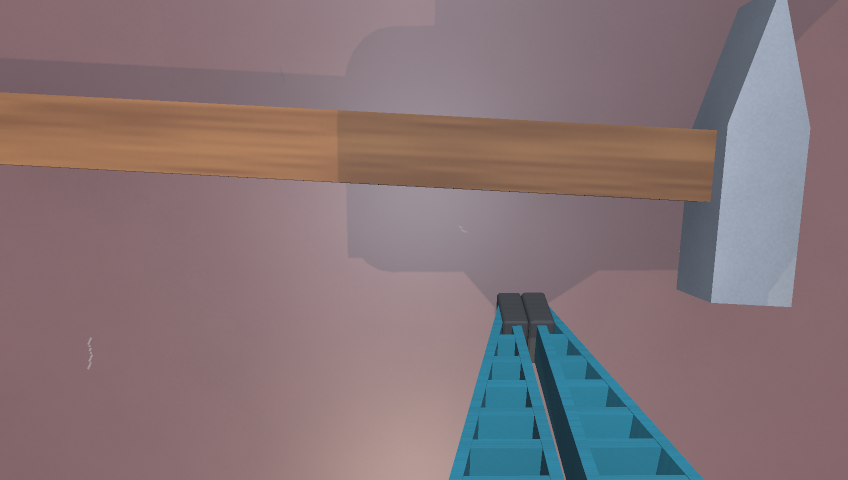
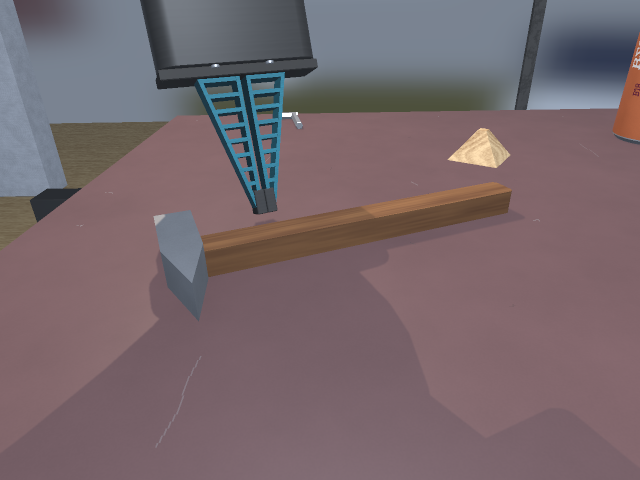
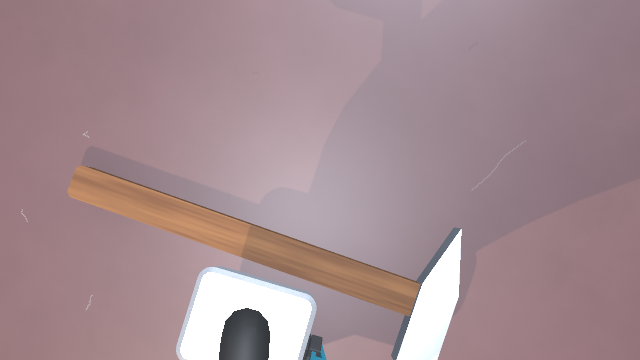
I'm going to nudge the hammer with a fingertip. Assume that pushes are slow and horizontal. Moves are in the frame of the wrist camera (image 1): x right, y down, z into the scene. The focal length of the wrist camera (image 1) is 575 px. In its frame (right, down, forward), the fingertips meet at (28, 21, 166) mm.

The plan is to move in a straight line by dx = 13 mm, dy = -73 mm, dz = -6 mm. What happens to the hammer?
It slides, and turns clockwise by about 45° (seen from above).

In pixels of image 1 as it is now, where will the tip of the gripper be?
(569, 52)

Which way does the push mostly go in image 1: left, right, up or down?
up

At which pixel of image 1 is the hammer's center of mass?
(683, 175)

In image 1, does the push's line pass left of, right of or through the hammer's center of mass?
Left of it
